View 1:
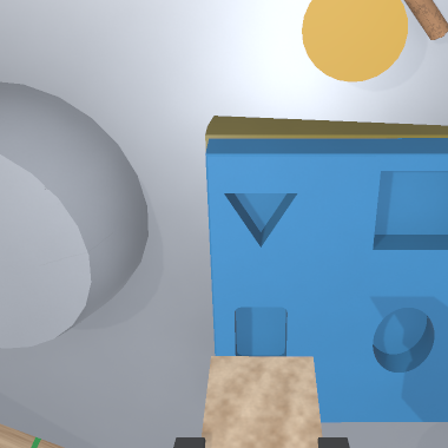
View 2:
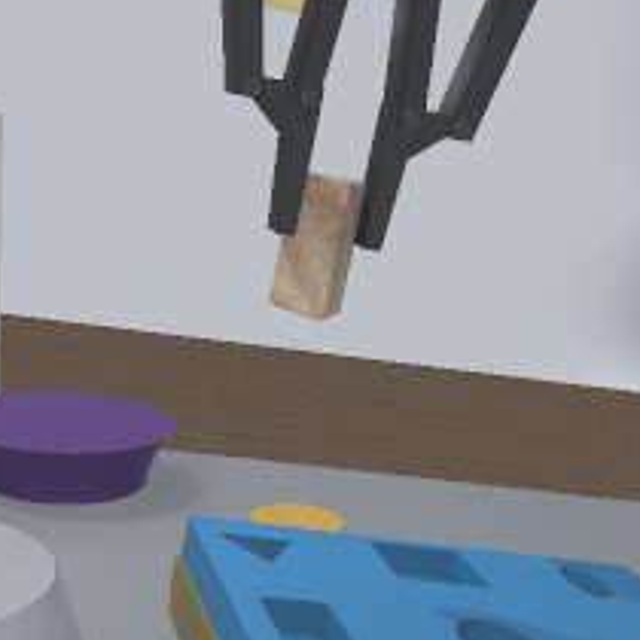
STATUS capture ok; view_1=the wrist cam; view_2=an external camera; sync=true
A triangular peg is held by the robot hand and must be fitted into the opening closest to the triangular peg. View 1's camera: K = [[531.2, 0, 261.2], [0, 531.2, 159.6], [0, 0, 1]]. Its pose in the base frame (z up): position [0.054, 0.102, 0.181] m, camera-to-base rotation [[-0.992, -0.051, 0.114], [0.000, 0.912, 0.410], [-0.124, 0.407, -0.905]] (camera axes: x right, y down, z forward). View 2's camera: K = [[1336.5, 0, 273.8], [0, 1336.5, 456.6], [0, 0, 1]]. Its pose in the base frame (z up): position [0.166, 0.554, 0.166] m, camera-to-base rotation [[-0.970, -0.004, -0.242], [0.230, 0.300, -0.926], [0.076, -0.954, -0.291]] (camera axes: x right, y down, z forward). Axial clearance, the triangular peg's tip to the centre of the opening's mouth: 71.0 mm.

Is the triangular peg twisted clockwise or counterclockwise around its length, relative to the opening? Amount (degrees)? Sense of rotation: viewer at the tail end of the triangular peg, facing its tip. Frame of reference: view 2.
0°
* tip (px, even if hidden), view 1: [262, 375]
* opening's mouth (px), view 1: [260, 212]
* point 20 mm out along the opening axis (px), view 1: [261, 244]
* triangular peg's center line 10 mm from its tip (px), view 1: [262, 414]
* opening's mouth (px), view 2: [259, 545]
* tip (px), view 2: [309, 313]
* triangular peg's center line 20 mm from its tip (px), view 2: [323, 244]
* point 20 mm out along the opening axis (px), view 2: [273, 482]
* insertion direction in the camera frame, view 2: [-0.20, 0.95, 0.26]
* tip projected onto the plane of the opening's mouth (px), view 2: [260, 545]
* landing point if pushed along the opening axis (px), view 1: [261, 212]
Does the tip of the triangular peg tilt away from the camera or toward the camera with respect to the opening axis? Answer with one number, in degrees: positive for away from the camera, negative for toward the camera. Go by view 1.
0
